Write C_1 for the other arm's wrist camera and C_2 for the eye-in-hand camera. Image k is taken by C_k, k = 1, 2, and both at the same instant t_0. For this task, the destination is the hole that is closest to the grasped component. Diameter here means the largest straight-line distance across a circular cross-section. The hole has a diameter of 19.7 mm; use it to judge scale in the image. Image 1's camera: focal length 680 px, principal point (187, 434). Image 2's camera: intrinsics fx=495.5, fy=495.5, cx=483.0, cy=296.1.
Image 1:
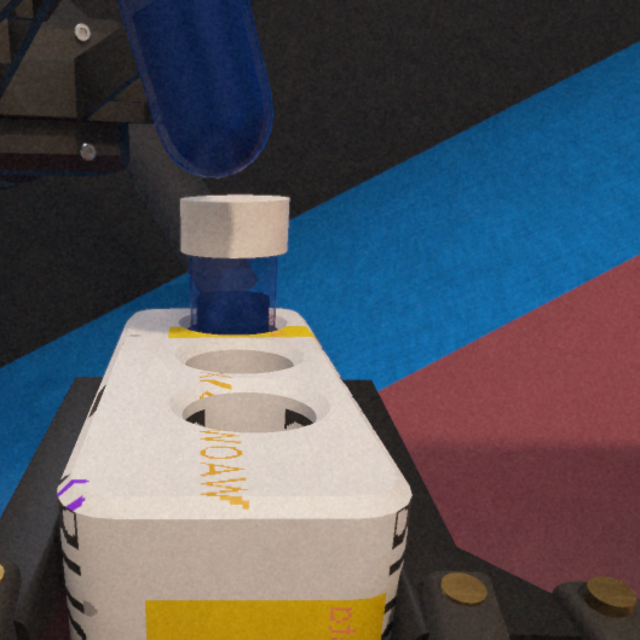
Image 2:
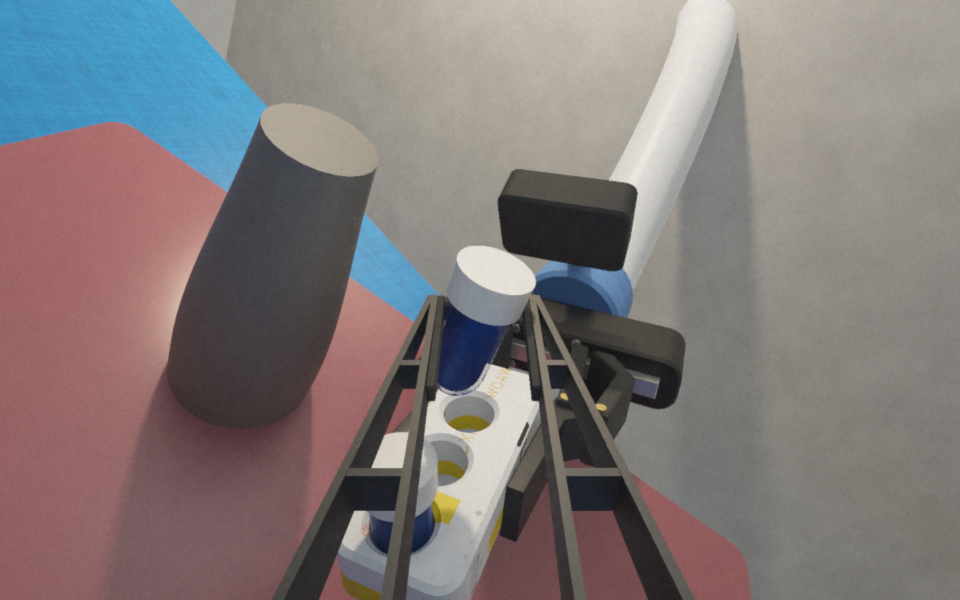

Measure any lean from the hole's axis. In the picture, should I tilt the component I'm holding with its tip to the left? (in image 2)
No

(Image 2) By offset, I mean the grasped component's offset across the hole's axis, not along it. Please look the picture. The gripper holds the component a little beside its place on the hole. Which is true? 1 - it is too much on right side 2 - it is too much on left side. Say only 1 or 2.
1

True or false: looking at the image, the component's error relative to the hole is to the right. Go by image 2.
True

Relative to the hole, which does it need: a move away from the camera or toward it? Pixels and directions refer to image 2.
toward

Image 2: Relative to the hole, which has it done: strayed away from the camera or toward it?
away

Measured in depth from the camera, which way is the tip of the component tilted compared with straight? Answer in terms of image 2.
Away from the camera
